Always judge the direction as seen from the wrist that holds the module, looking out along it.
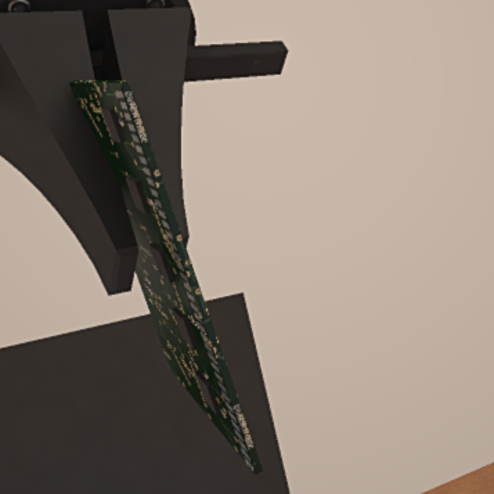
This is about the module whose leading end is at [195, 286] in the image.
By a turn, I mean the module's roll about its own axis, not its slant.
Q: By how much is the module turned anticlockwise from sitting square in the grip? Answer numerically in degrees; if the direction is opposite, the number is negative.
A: -15
